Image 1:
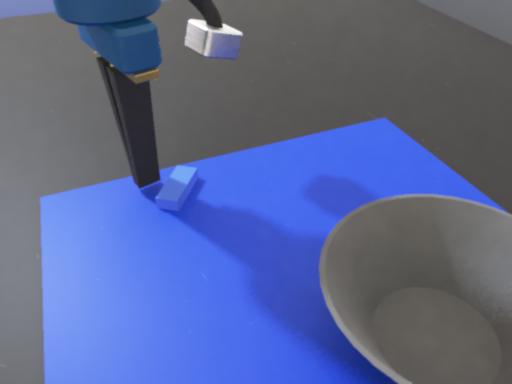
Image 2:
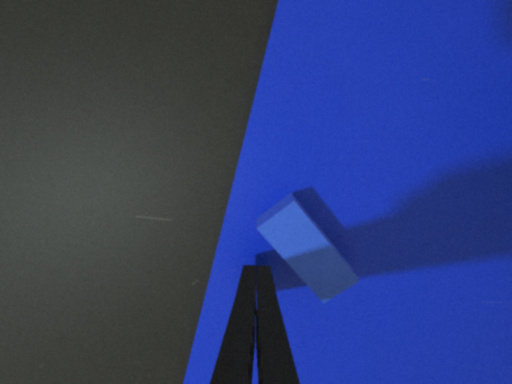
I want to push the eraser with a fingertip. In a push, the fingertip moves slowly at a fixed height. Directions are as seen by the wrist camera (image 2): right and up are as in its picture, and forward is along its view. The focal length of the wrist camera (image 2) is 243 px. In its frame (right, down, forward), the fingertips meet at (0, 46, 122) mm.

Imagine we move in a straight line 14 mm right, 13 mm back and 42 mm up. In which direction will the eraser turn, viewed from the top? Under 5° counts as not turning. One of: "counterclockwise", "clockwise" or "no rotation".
clockwise

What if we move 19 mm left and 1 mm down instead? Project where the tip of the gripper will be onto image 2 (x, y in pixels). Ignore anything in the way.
(218, 285)

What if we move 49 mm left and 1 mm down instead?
(159, 287)

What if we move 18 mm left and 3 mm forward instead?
(222, 282)

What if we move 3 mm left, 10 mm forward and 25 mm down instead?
(250, 322)
